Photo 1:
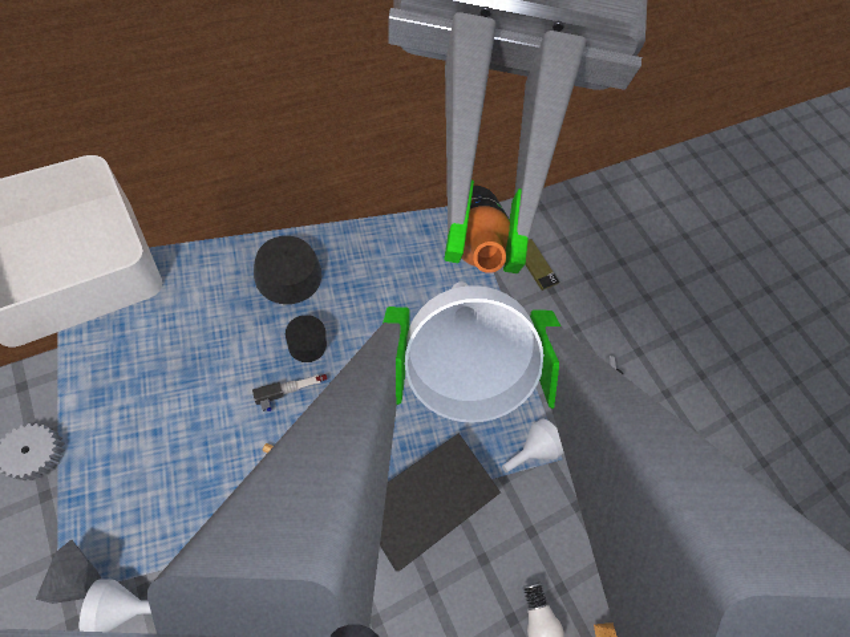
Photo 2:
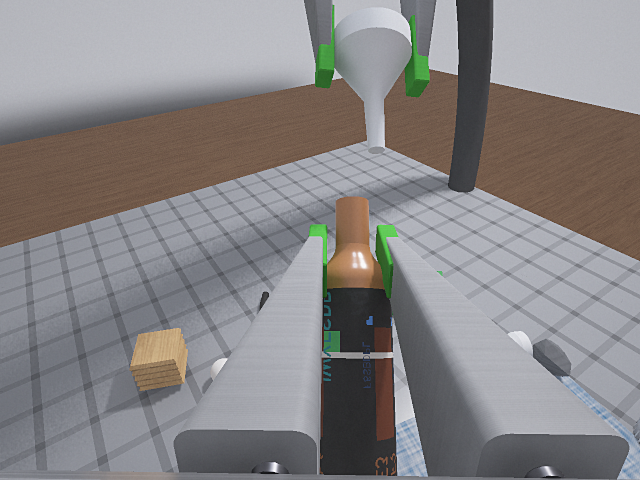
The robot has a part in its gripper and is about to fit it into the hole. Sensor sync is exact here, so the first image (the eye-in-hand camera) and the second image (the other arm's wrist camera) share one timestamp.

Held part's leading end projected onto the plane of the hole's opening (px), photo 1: (458, 269)
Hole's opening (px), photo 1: (489, 257)

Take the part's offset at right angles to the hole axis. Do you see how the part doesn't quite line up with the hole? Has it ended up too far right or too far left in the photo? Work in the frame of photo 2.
It's ended up too far right.

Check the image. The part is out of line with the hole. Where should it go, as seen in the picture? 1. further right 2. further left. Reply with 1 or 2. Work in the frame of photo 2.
2
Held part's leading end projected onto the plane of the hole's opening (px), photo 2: (378, 208)

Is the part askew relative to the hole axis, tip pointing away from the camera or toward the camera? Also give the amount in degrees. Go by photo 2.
Away, 0.4 degrees

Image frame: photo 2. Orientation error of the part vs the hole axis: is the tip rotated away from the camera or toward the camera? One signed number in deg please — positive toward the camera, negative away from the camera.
-0.4
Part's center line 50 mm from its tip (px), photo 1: (472, 352)
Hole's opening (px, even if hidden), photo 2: (352, 202)
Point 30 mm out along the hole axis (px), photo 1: (497, 280)
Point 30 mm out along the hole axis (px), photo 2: (351, 133)
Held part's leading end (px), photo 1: (460, 291)
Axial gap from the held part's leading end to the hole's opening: 26 mm

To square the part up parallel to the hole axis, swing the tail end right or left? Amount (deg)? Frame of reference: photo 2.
Right, 1.4 degrees
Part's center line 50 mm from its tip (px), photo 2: (371, 51)

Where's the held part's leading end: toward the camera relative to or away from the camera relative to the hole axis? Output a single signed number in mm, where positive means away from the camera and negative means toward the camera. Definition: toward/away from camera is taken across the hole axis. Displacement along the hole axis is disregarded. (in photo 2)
9
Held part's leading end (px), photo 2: (376, 150)
